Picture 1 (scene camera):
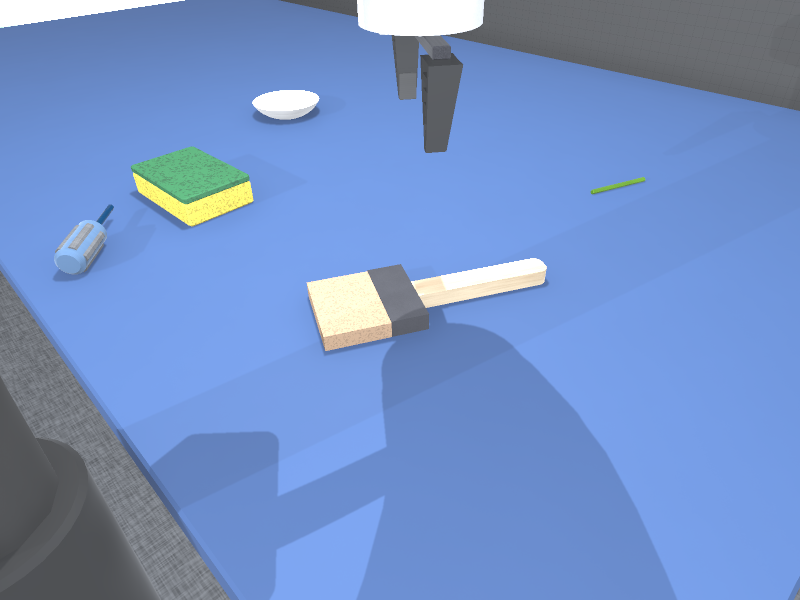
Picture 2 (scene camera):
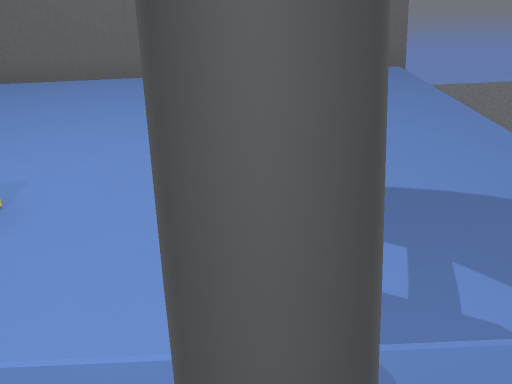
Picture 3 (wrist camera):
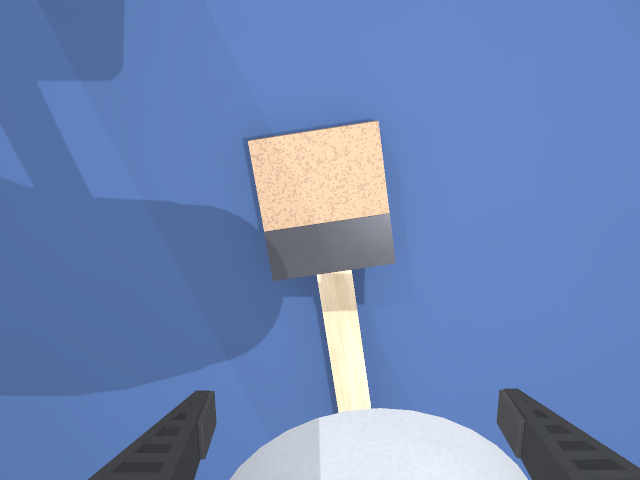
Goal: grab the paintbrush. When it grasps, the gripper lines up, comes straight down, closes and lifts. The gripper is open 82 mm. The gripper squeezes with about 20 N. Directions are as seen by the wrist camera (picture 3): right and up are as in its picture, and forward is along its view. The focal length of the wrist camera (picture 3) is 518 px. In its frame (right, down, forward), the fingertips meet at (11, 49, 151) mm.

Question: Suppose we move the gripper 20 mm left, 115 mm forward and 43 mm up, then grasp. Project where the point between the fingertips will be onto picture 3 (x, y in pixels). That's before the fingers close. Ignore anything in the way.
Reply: (302, 250)

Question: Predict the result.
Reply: A finger hits the paintbrush on the way in.

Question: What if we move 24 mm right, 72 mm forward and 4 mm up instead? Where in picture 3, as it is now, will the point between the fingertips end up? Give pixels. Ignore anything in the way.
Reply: (399, 343)

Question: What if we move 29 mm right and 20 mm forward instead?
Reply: (439, 387)

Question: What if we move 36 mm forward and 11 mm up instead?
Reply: (349, 344)

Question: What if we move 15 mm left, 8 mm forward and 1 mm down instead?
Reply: (305, 401)

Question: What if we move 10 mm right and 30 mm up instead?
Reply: (391, 303)

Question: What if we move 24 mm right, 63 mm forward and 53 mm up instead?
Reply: (403, 230)

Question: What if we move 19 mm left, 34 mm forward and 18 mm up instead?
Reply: (296, 326)
